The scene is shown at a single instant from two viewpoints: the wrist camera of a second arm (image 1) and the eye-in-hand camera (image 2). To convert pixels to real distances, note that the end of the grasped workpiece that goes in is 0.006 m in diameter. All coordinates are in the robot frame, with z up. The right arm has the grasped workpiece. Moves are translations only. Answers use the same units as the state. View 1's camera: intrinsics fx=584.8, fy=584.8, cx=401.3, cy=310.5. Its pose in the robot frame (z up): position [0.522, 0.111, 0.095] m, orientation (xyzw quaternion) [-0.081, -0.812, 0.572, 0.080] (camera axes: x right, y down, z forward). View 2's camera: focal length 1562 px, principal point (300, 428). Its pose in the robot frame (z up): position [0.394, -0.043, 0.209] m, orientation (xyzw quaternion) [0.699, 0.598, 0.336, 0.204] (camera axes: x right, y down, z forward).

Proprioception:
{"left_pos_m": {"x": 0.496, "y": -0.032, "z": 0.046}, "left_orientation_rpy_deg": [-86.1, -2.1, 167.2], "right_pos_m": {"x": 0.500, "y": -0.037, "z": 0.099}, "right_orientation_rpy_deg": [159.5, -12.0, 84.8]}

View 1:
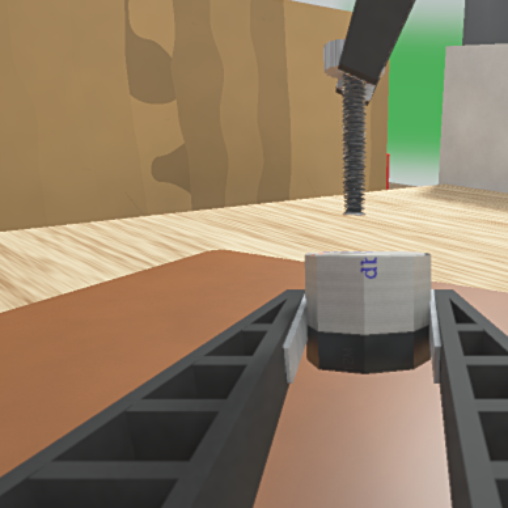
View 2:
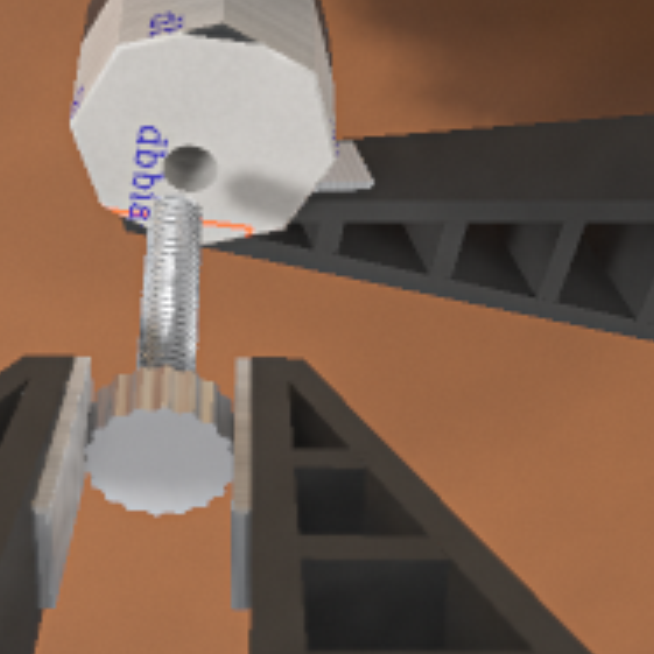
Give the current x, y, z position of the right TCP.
{"x": 0.500, "y": -0.037, "z": 0.099}
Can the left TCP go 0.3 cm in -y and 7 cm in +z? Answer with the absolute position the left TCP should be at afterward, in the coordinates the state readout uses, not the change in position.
{"x": 0.496, "y": -0.035, "z": 0.116}
